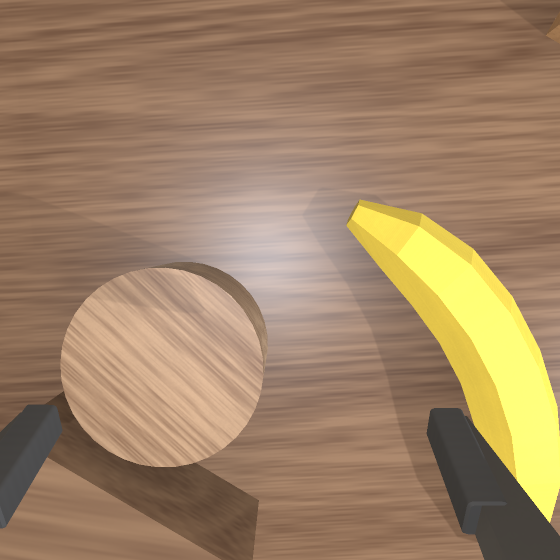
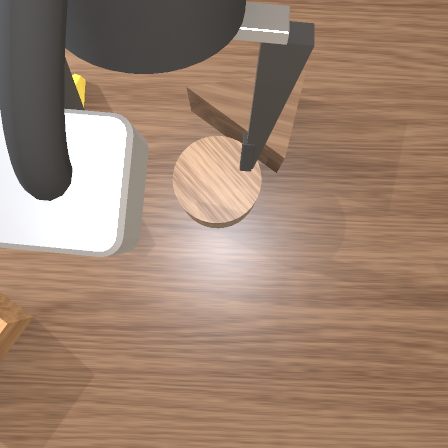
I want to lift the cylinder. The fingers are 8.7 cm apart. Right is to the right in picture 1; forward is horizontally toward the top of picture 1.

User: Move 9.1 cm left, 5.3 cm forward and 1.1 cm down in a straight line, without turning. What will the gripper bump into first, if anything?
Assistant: Nothing
